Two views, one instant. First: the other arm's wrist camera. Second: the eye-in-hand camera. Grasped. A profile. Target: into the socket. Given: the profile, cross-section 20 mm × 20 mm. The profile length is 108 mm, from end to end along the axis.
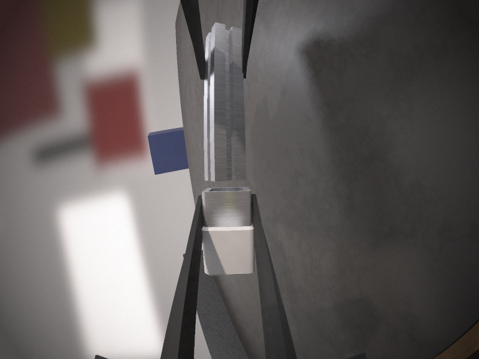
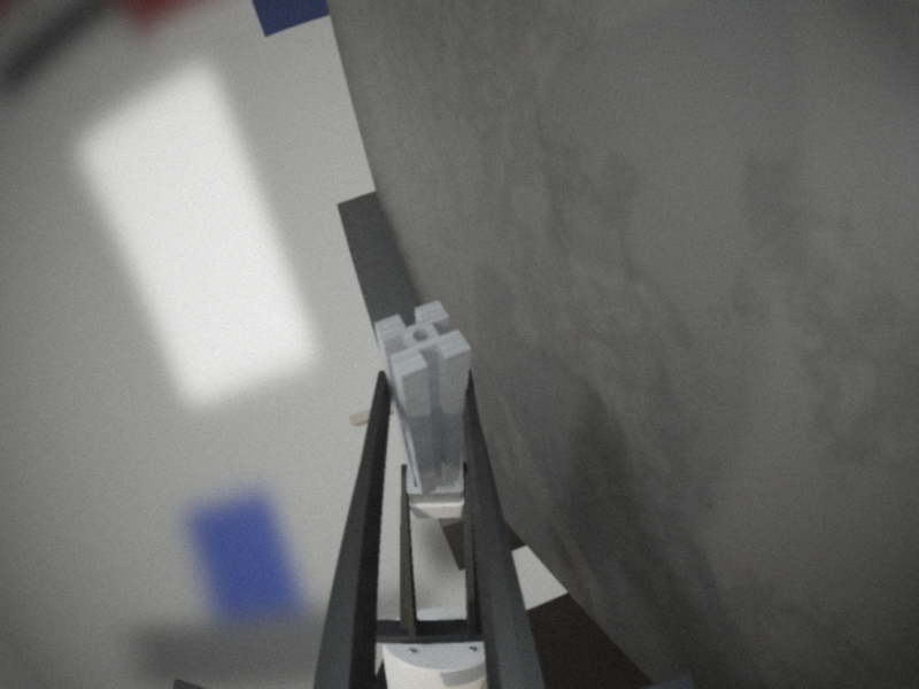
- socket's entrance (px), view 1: (227, 189)
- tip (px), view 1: (224, 180)
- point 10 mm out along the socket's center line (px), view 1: (226, 173)
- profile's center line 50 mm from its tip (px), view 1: (223, 102)
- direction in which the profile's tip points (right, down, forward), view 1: [0.02, 1.00, 0.04]
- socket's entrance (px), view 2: (434, 466)
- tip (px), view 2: (432, 470)
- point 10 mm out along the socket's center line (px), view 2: (434, 460)
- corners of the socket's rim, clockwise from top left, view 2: (414, 448), (454, 447), (456, 485), (414, 486)
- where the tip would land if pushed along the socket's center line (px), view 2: (432, 474)
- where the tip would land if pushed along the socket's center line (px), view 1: (224, 190)
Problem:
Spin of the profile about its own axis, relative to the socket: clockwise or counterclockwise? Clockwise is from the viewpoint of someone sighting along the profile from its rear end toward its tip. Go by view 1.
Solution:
counterclockwise
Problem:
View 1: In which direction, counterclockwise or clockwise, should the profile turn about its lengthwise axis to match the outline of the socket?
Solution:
clockwise
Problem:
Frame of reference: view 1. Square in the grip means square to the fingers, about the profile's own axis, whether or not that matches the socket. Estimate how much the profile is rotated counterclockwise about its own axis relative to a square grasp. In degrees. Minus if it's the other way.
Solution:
24.8
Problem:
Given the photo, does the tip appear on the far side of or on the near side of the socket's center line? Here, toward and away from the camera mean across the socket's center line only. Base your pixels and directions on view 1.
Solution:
near side
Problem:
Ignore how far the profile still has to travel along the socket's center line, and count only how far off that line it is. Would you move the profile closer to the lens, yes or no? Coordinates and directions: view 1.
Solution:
No
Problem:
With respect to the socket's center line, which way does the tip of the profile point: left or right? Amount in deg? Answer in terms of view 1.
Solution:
right, 0.1 deg
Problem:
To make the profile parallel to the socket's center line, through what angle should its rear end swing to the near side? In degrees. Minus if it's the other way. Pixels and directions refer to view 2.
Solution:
0.2
